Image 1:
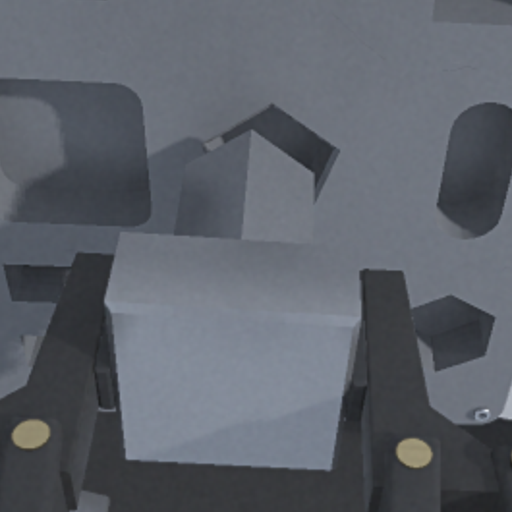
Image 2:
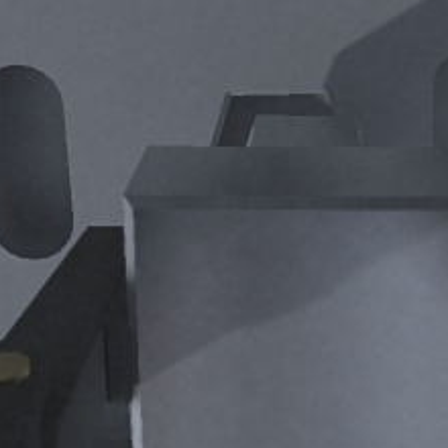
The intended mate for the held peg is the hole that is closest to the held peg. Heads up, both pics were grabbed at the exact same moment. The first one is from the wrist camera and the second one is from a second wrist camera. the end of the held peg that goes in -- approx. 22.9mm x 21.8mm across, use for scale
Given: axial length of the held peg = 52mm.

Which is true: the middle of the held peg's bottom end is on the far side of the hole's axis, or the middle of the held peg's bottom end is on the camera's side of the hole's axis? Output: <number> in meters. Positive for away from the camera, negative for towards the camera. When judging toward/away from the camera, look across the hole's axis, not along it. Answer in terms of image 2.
0.0005
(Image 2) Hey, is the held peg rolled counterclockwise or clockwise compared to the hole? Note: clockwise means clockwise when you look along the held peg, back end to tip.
clockwise
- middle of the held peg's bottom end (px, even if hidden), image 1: [249, 181]
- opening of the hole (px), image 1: [270, 166]
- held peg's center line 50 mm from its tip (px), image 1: [231, 388]
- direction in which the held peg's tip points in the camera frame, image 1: [0.01, -0.71, 0.70]
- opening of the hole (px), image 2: [281, 159]
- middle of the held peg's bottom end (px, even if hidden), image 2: [305, 177]
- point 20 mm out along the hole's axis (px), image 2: [278, 208]
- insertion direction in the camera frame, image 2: [0.00, -0.25, 0.97]
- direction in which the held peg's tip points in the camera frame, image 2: [0.00, -0.25, 0.97]
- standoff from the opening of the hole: 0.0062 m
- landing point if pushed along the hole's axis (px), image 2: [305, 163]
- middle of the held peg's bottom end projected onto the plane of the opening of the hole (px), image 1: [251, 162]
